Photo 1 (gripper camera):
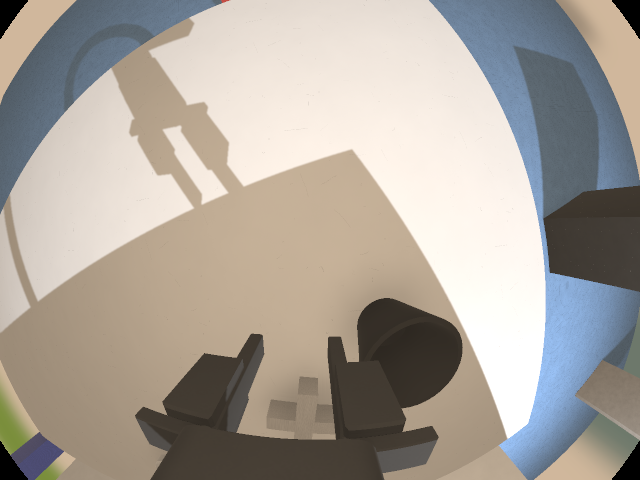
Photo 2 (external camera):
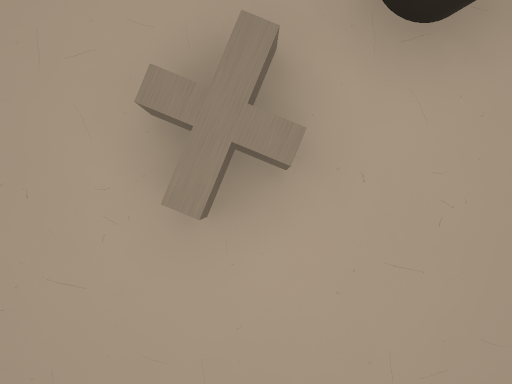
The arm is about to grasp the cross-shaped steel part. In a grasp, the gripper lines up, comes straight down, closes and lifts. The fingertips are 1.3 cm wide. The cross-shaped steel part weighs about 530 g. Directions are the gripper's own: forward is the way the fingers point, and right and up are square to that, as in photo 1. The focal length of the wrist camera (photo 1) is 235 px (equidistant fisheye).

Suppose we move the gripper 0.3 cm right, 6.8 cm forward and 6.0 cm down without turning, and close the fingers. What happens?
The fingers miss it, and close on air.

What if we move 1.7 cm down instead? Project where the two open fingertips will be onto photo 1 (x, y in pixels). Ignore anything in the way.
(266, 370) and (326, 372)

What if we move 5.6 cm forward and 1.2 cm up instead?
(278, 295) and (324, 296)
